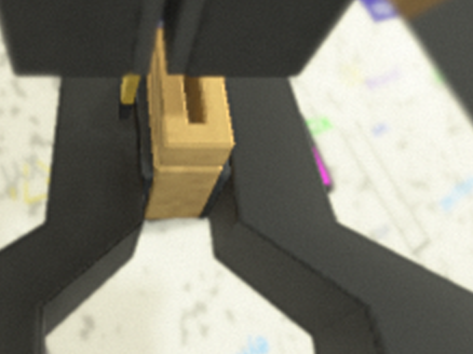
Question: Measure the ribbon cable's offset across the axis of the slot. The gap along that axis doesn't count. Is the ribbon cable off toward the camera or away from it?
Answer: toward
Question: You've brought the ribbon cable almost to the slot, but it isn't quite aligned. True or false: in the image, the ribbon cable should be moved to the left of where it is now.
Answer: False
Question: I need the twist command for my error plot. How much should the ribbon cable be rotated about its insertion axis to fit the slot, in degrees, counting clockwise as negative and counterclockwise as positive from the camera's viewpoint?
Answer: 4°
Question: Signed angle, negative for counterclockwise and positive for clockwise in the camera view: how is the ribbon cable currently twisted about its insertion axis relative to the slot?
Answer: 4°
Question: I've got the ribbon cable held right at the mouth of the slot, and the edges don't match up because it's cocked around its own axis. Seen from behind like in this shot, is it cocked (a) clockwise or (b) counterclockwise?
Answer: a
